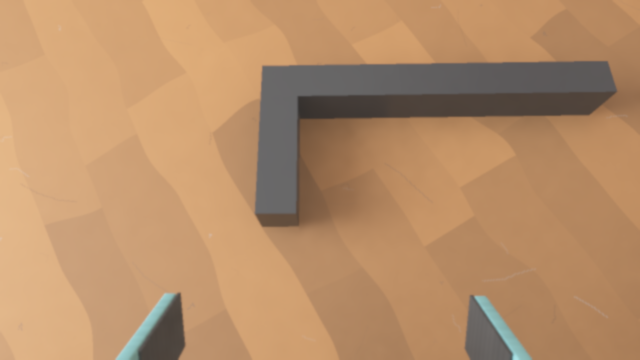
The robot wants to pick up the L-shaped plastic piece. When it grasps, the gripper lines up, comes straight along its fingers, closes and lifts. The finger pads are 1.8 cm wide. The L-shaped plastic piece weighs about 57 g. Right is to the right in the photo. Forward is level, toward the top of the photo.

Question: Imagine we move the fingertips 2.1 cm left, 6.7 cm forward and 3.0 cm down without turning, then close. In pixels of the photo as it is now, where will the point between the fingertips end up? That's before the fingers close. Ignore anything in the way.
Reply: (275, 156)

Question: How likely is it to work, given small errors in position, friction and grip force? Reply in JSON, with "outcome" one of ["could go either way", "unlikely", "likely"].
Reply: {"outcome": "likely"}
